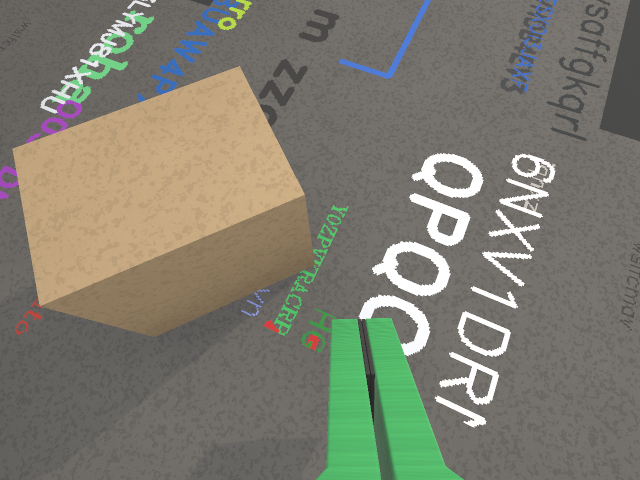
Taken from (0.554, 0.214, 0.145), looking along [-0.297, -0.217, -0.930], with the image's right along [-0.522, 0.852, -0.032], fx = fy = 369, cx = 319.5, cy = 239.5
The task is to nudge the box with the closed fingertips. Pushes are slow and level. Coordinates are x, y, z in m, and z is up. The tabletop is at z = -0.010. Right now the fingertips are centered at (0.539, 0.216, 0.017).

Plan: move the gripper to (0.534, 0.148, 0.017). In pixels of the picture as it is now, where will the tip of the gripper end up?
(210, 236)

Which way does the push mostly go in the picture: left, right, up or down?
left

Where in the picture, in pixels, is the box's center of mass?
(192, 217)

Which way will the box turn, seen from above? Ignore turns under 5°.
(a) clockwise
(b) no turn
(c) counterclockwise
b
